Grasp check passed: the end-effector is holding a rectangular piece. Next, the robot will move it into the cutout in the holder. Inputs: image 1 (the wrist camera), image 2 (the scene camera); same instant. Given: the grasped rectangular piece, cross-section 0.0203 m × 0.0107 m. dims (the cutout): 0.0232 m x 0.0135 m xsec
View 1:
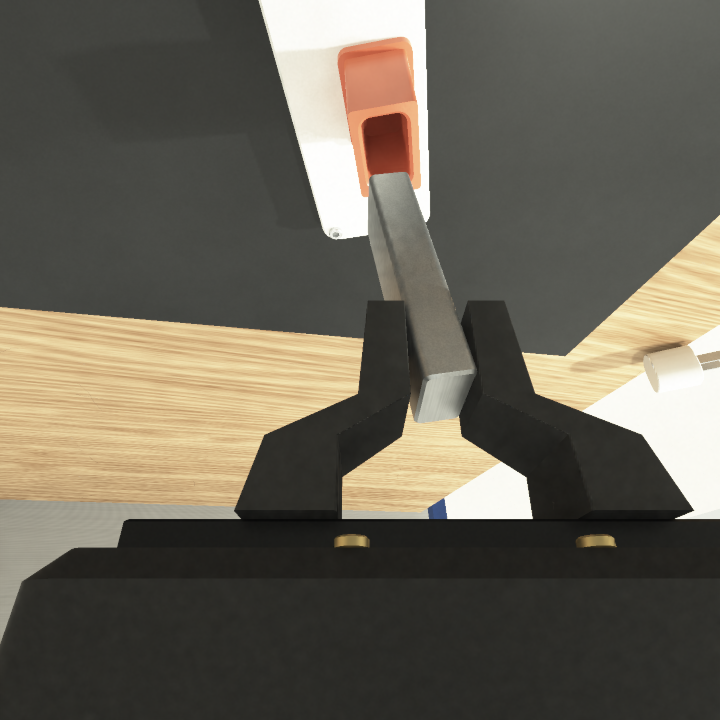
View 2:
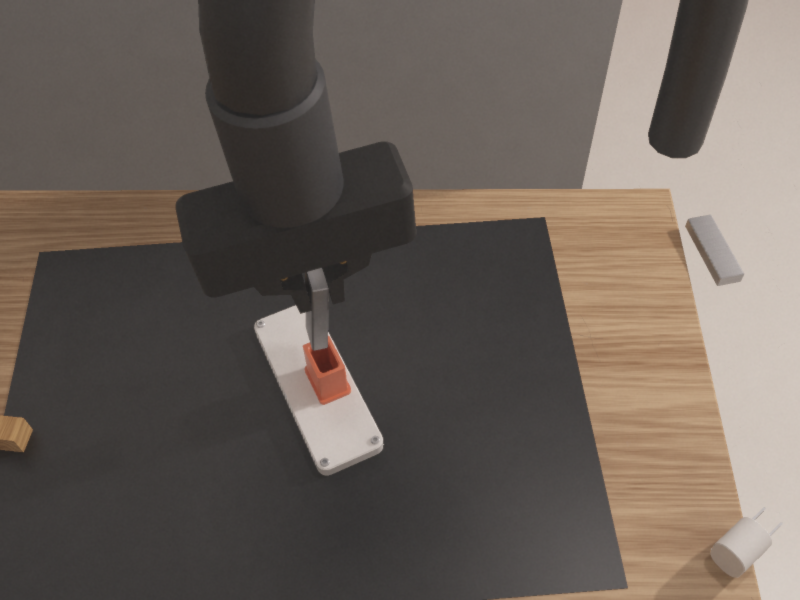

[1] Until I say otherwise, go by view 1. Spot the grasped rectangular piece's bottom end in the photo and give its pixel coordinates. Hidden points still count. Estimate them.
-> (386, 204)
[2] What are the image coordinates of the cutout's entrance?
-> (387, 153)
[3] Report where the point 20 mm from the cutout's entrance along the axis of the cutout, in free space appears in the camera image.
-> (393, 196)
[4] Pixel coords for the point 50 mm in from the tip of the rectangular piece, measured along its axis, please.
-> (430, 352)
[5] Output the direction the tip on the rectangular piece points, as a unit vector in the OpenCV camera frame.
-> [-0.16, -0.83, 0.54]
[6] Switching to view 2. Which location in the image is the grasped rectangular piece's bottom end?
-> (316, 337)
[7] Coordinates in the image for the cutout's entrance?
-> (323, 356)
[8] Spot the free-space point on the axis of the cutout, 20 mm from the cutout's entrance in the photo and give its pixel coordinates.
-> (320, 340)
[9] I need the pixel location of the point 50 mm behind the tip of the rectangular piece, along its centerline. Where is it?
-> (316, 289)
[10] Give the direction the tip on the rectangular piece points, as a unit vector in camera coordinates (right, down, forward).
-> [-0.07, 0.62, 0.78]
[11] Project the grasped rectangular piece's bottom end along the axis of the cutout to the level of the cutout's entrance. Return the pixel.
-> (320, 356)
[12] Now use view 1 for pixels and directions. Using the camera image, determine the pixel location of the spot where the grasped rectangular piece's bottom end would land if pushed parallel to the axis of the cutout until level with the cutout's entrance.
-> (380, 152)
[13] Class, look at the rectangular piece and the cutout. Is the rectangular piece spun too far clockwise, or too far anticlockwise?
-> clockwise
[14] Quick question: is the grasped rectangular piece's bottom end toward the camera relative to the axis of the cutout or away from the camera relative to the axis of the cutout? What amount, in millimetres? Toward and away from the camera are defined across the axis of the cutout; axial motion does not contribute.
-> toward, 1.0 mm
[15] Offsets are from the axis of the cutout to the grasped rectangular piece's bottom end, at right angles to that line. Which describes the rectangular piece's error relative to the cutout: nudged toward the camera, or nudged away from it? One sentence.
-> It's nudged toward the camera.
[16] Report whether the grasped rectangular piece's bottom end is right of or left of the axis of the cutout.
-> left
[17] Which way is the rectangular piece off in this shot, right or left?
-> It's off to the left.
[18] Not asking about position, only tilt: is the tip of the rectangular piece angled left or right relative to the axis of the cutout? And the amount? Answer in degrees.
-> left, 6°
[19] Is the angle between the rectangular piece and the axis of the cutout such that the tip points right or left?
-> left
